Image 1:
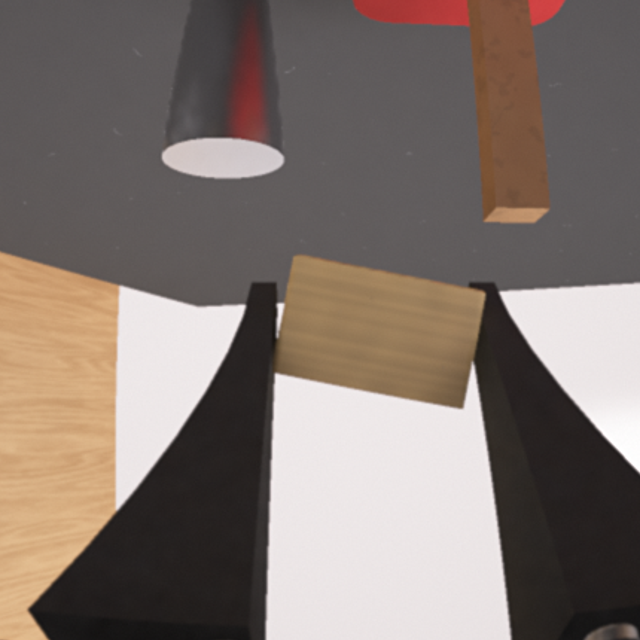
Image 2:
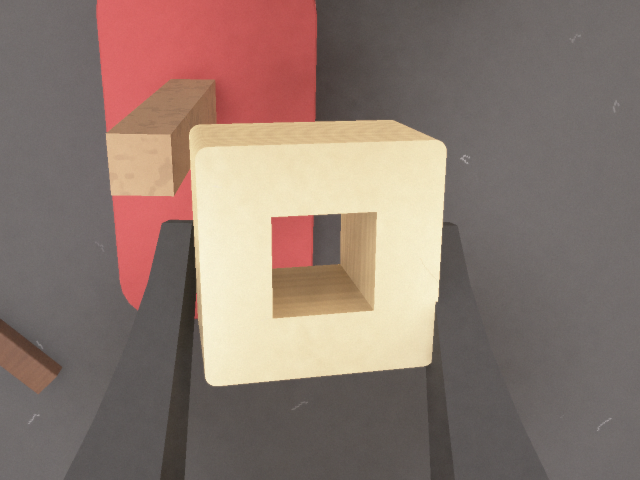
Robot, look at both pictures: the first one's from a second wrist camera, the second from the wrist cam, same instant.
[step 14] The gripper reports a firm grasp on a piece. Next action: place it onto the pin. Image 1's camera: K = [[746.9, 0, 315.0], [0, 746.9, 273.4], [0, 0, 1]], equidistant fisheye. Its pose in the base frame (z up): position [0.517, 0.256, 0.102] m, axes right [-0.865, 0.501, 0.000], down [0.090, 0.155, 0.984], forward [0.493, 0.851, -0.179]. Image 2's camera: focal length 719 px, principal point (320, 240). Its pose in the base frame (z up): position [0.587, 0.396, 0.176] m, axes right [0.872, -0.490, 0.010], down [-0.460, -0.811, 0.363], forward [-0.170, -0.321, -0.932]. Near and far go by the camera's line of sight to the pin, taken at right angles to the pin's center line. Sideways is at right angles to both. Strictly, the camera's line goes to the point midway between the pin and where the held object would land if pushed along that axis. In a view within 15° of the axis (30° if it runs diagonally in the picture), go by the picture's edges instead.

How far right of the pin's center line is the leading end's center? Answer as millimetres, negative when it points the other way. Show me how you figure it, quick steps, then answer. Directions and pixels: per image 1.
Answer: Leading end at (383, 281), pin at (515, 215)
Gap along the axis ≈ 12.8 mm
Pushed straight on, it lands at (381, 206)
Its miss has a component of 133.7 px left
Scale that way ≈ 5.75 px/mm
Offset = 133.7 / 5.75 = 23.3 mm
Answer: -23.3
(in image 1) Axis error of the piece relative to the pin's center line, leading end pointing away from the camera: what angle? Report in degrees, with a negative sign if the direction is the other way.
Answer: -2
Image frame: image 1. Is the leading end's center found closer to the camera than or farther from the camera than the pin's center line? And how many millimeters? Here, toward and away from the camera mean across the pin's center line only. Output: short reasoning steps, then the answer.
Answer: Image 1: leading end at (383, 281), pin at (515, 215)
Image 2: leading end at (297, 225), pin at (140, 165)
Let g be the gap along the axis, d the offset away from image 1's camera, and s the offset to the right in image 1
s ≈ -23.2 mm
In image 1 it looks 9.6 mm out along the axis: 0.97 g + 0.25 d + 0.02 s = 9.6
In image 2 it looks 21.7 mm across the axis (right is positive): -0.79 d - 0.61 s = 21.7
Solving: g = 12.8 mm, d = -9.6 mm
Answer: 9.6 mm closer
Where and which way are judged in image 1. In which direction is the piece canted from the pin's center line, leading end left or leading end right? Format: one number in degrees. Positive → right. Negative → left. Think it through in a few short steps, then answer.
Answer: Leading end at (383, 281)
10 mm back along its center line: (371, 341)
If it were straight, that would be at (384, 342)
The difference has a component of 12.6 px left
At about 6.09 px/mm, that's 12.6 / 6.09 = 2.1 mm
Its rear end leans asin(2.1 / 10) = 12° that way, so its leading end points right
Answer: 12
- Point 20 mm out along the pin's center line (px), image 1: (521, 327)
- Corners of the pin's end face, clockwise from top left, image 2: (105, 133), (170, 134), (174, 196), (111, 195)
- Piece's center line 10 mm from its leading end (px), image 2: (311, 246)
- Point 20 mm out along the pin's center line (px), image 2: (105, 206)
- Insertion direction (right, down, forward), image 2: [-0.01, -0.36, 0.93]
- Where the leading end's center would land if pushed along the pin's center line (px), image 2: (299, 197)
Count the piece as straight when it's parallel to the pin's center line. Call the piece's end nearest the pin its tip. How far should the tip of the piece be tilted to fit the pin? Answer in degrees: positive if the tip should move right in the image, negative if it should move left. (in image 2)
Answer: +9°
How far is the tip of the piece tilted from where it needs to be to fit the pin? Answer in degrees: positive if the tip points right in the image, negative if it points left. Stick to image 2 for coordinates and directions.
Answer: -9°
